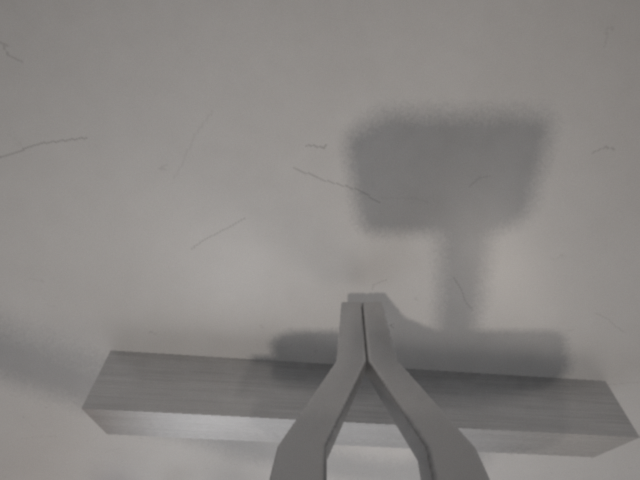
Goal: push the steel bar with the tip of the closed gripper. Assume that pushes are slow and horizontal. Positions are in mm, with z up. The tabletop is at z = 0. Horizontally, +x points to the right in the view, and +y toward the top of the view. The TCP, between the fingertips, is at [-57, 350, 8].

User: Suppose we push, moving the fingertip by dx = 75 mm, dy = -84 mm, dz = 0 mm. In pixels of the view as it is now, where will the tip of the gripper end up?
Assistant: [495, 410]

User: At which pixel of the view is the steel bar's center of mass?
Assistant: [364, 406]

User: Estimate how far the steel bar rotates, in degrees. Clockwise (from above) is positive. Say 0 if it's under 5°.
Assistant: 12
